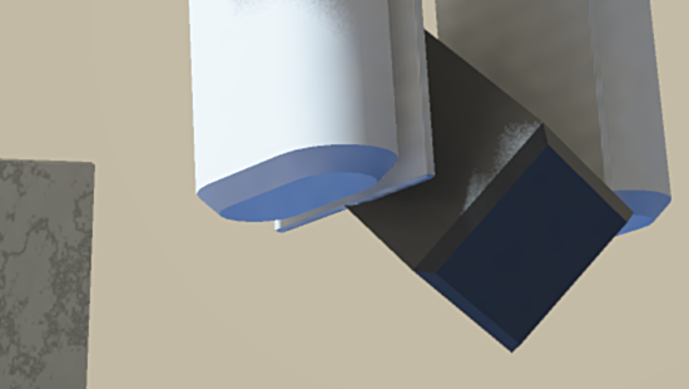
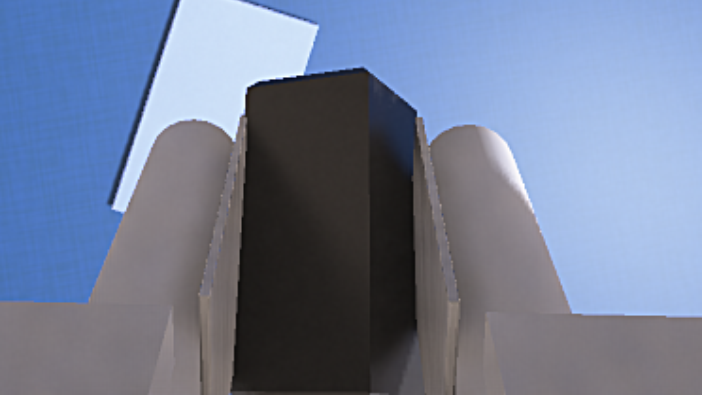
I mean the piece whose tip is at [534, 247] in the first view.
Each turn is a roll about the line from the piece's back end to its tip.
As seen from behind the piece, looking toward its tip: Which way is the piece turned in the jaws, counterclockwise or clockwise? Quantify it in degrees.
Counterclockwise, 25 deg
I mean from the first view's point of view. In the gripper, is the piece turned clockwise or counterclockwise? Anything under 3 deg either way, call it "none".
Clockwise
